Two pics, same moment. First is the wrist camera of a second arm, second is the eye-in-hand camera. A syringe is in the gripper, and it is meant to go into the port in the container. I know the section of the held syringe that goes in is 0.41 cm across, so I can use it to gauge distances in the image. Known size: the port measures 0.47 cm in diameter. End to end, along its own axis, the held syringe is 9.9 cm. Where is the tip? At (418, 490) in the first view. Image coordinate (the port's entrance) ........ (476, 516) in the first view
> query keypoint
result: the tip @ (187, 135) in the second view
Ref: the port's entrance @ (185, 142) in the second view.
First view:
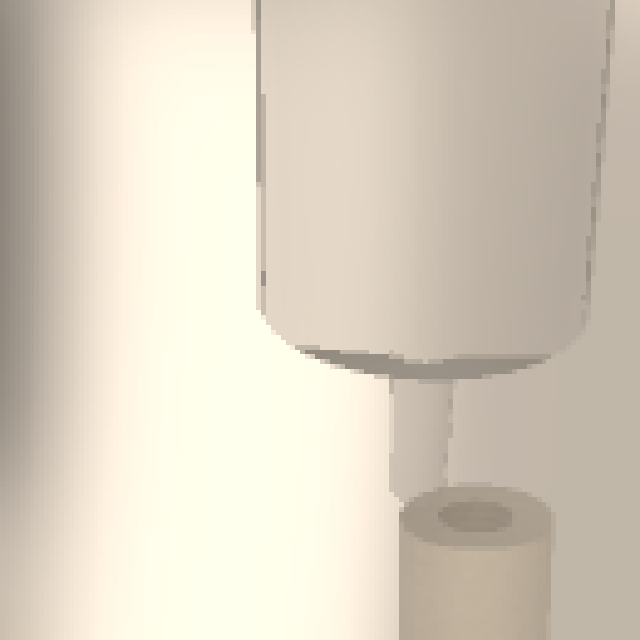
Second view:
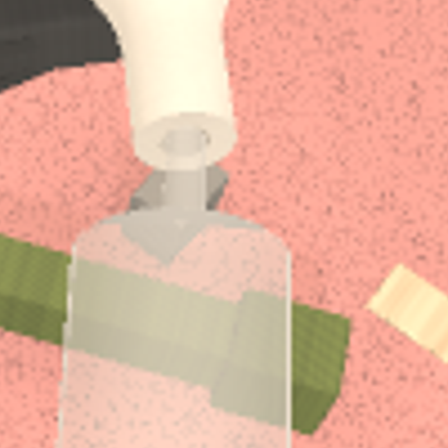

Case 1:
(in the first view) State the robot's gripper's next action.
Swing the syringe's tail end 8° to the far side, pivoting on its tip. Shift the syringe 3.7 mm right. Then guide it straight in.

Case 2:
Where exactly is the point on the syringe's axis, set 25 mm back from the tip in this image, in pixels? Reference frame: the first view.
(432, 106)

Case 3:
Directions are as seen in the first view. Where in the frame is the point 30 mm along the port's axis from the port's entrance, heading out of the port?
(488, 33)

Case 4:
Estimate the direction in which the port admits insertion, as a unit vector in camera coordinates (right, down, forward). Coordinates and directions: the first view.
[-0.03, 0.93, 0.36]

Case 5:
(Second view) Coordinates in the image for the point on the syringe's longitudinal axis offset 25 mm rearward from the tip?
(176, 388)

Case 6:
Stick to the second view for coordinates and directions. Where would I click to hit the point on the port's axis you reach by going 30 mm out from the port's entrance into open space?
(224, 436)

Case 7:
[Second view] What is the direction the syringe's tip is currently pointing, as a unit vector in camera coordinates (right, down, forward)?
[0.01, -0.90, 0.43]

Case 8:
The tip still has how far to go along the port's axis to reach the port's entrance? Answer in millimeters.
1.8 mm

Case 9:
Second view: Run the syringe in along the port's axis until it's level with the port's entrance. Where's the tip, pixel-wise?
(185, 119)

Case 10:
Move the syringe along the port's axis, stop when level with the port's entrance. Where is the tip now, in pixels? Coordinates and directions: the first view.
(417, 516)

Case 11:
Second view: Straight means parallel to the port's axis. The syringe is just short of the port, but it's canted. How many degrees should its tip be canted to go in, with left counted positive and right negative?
+9°

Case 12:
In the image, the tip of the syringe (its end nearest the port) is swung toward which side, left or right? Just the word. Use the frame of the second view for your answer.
right
